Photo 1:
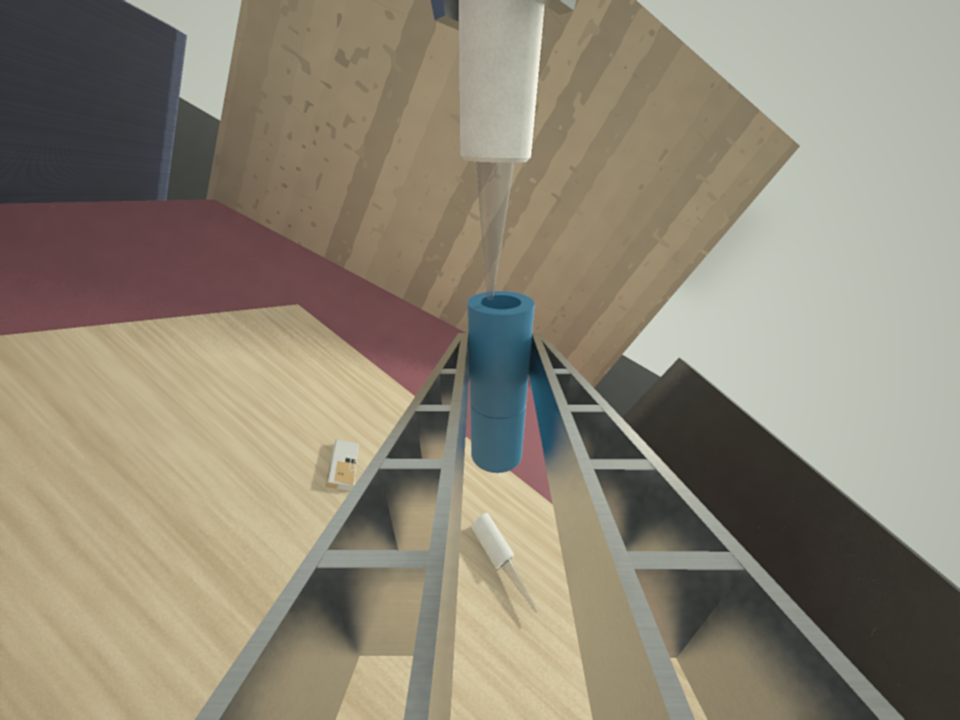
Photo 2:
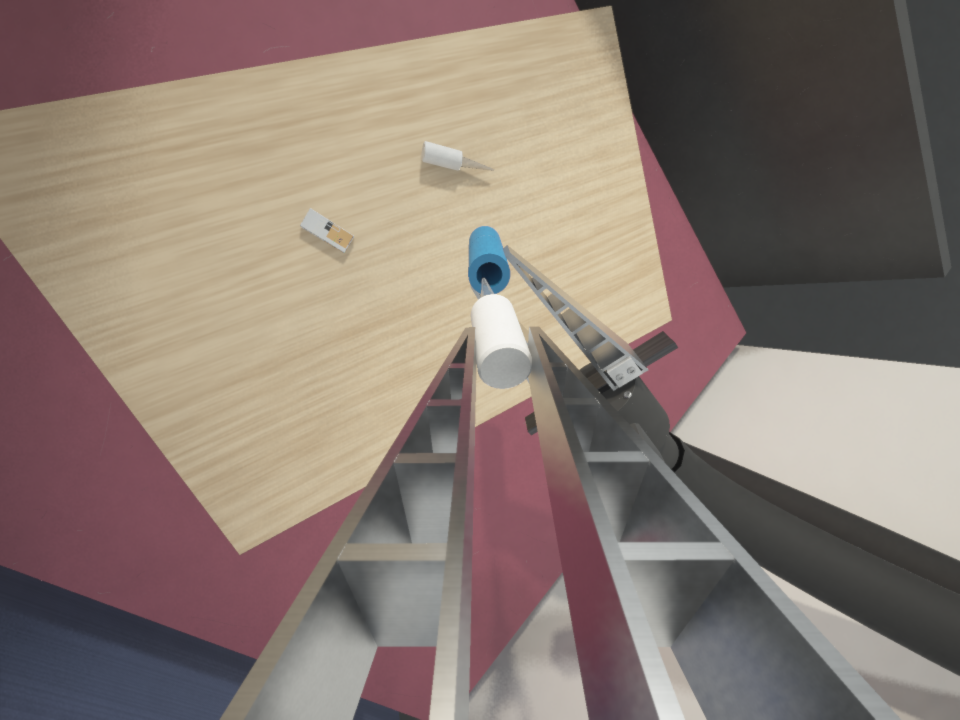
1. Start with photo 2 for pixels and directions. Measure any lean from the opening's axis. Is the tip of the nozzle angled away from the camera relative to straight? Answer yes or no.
no

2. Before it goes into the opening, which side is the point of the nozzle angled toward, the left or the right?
It's angled toward the left.

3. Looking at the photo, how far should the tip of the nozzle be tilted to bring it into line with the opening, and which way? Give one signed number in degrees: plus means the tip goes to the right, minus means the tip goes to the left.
3°

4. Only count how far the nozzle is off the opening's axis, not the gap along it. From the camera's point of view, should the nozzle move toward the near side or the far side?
Toward the near side.

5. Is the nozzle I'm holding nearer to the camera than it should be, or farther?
It's farther than it should be.

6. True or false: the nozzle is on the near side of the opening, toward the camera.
False

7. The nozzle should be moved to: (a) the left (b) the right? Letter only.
b
